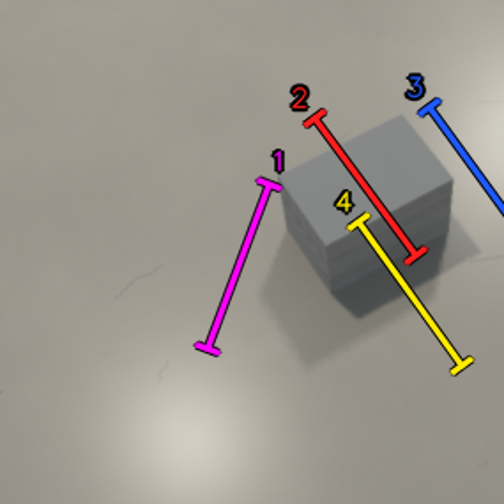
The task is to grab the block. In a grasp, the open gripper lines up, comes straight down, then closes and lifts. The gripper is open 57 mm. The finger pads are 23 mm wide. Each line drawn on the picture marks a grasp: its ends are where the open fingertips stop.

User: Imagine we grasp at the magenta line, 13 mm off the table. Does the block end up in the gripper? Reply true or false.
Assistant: false
